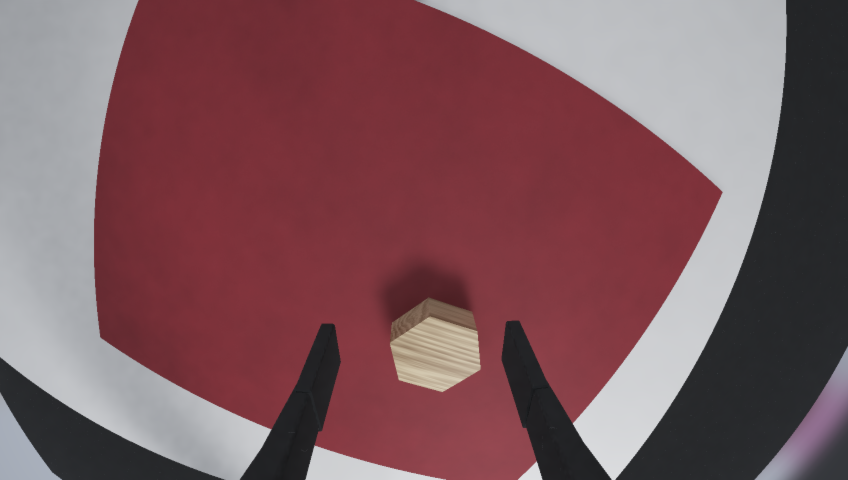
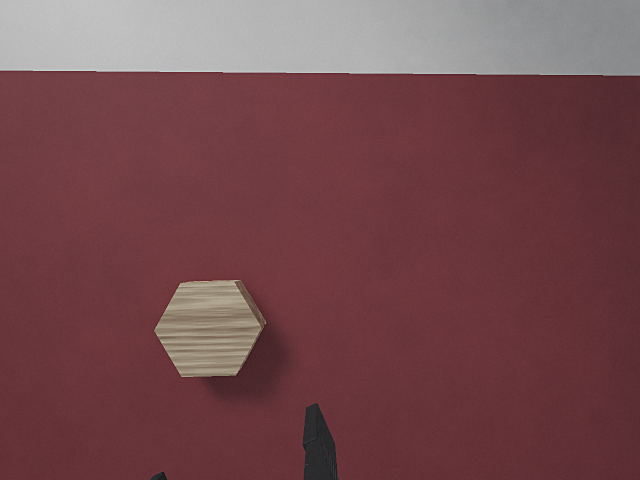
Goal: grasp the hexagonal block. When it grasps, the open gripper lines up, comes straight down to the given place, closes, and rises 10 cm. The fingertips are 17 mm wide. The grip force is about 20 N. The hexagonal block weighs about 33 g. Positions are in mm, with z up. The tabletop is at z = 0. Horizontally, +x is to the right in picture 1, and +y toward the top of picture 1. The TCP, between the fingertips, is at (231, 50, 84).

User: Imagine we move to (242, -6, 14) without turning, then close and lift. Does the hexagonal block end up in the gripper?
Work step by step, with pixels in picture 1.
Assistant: Open fingertips: (384, 351) and (487, 348)
Their height above the table: 14 mm
Way in: clear.
The fingers overlap it by 9 mm from their tips.
Width at the pads: 55 mm
Once gripped, the pads press on it about 10° from head-on.
Weight: about 33 g
Center of mass: (435, 346), 1 mm horizontally from the middle of where it's gripped
The pads can hold that.
Answer: Yes
